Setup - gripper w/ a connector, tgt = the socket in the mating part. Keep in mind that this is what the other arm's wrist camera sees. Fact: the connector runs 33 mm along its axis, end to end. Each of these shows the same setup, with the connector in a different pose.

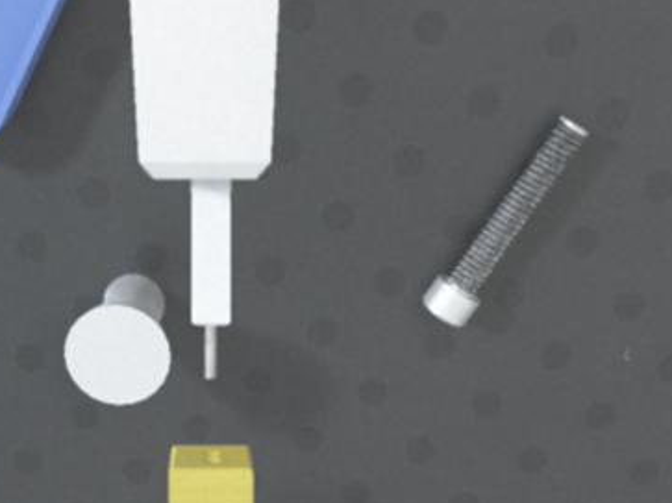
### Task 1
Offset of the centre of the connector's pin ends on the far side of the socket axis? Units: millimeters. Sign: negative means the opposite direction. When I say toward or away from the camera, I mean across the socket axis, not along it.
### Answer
0.0
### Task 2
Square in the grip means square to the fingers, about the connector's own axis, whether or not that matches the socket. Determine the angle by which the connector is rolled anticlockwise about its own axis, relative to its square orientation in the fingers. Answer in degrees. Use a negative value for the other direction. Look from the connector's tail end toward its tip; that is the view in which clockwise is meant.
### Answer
0.0
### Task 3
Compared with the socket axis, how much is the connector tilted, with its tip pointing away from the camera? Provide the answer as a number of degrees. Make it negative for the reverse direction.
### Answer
0.0
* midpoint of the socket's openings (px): [211, 456]
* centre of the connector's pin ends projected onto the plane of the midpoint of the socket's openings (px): [211, 456]

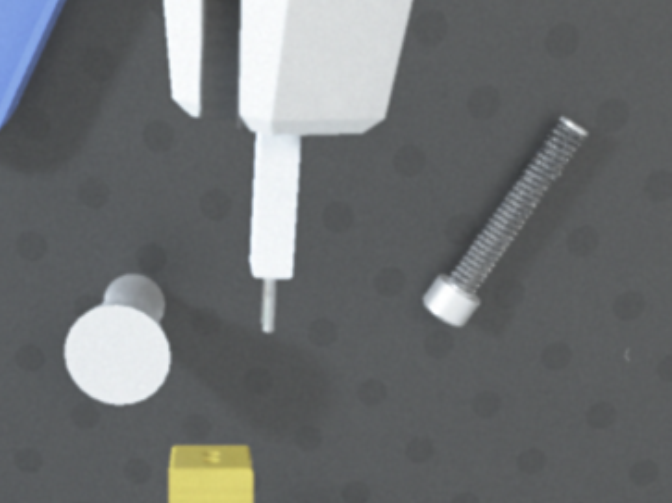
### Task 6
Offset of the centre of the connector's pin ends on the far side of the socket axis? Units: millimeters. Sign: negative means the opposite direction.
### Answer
-0.8
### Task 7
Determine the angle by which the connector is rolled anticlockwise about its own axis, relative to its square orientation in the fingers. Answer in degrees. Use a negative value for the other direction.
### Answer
-26.9
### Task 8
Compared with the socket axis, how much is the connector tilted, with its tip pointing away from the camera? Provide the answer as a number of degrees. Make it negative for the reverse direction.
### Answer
7.7
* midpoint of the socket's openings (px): [211, 456]
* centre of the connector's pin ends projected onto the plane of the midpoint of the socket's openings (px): [265, 458]

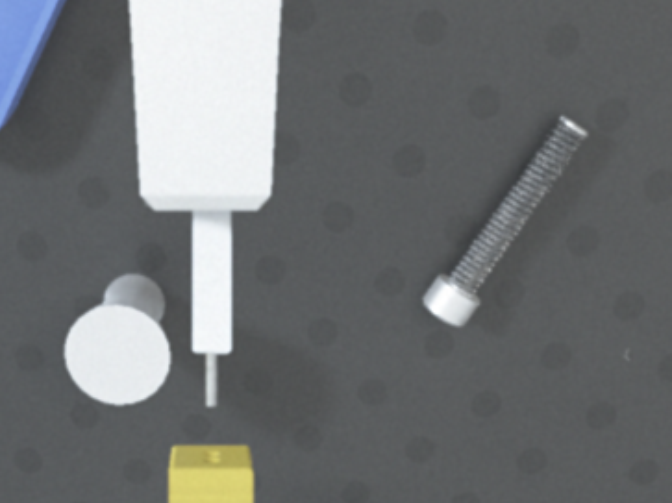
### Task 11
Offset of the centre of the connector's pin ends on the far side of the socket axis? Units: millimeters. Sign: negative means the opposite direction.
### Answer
0.1
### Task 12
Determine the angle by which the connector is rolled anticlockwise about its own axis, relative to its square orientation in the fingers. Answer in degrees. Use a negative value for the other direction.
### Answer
0.0
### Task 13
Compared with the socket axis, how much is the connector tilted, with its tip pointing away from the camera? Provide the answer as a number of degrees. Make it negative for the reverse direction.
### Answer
-0.4
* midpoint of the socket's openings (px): [211, 456]
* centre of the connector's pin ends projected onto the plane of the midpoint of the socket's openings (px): [211, 456]

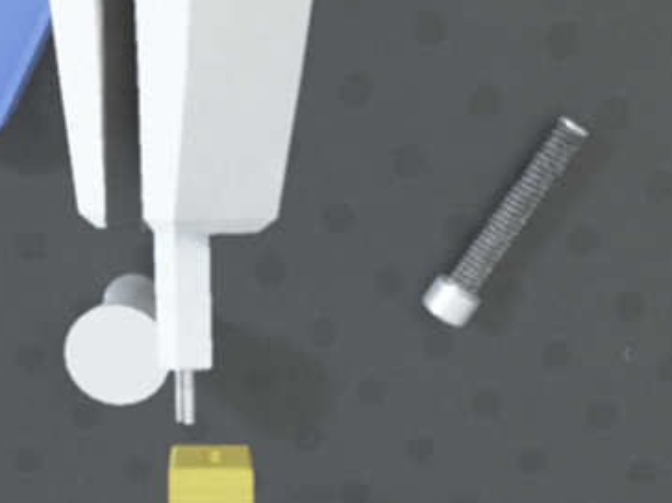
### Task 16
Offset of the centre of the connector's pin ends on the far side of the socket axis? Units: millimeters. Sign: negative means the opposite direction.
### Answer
1.7
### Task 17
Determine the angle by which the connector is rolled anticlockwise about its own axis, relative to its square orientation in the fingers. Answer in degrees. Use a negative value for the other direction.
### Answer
-13.9
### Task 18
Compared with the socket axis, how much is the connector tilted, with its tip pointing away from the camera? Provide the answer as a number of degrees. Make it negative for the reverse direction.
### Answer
-5.5
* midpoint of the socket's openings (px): [211, 456]
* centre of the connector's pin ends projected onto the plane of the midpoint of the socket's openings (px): [186, 453]

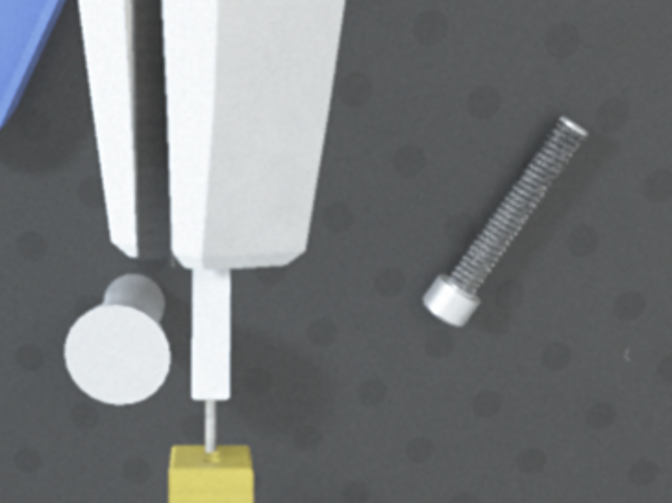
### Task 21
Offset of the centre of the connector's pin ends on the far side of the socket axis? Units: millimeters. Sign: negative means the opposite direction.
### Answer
2.7
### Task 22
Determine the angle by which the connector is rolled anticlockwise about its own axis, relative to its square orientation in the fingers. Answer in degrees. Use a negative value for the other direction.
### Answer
-31.6
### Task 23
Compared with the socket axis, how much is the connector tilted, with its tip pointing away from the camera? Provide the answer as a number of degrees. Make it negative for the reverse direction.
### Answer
-4.7
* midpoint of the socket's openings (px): [211, 456]
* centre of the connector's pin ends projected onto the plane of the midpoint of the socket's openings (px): [211, 452]

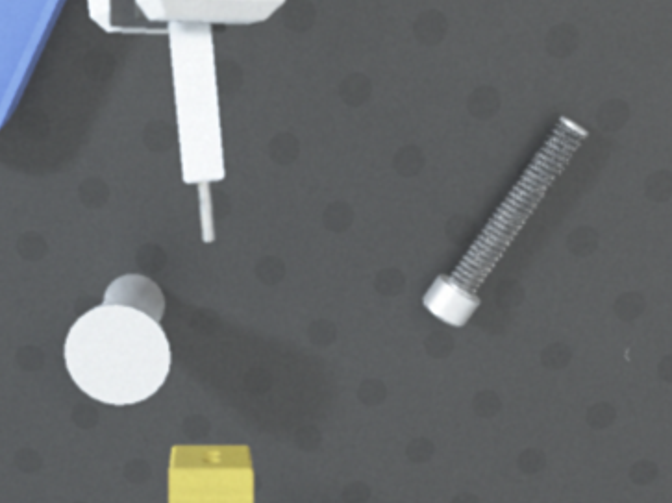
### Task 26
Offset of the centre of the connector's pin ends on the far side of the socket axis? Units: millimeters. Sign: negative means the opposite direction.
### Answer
-3.0
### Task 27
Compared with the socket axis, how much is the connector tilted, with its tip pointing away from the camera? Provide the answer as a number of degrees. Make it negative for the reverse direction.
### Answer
0.3
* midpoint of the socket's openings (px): [211, 456]
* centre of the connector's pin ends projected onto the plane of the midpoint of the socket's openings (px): [209, 462]

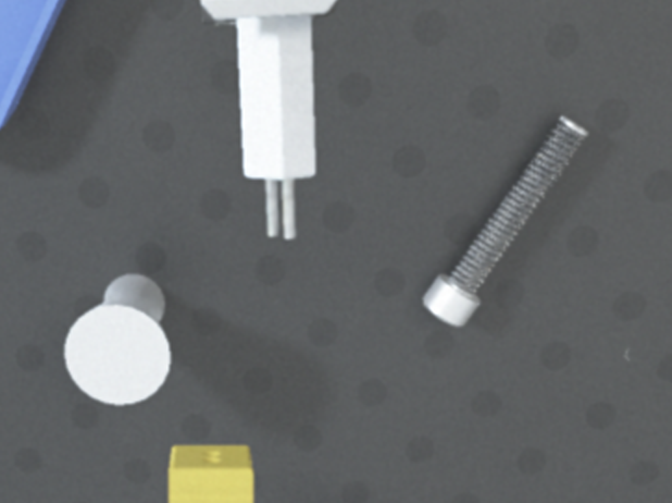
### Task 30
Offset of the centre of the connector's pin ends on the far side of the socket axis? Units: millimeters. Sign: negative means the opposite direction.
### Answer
-4.3
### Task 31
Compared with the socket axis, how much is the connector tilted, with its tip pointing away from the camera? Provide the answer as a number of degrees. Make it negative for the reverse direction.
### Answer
3.4
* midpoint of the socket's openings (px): [211, 456]
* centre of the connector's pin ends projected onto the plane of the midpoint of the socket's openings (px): [278, 465]

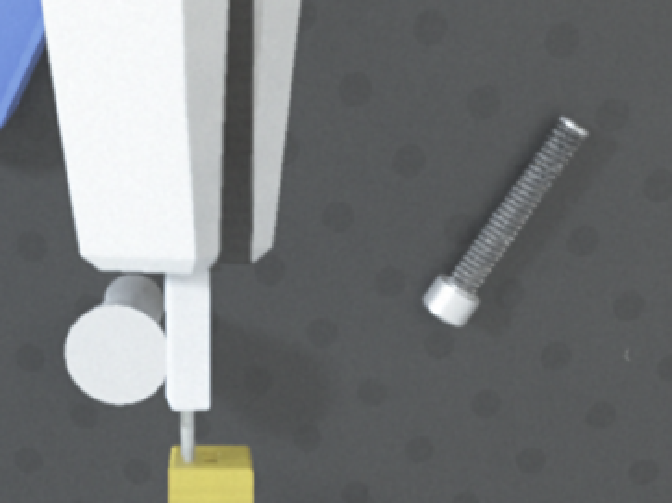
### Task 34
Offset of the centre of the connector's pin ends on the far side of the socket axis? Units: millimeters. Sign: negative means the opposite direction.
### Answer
-1.1
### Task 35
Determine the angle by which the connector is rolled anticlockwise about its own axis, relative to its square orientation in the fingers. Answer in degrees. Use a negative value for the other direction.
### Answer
31.5
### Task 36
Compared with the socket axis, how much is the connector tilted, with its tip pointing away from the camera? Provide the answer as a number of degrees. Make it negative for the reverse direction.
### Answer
0.0
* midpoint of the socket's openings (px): [211, 456]
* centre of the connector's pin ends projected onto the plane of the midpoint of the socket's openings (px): [187, 458]
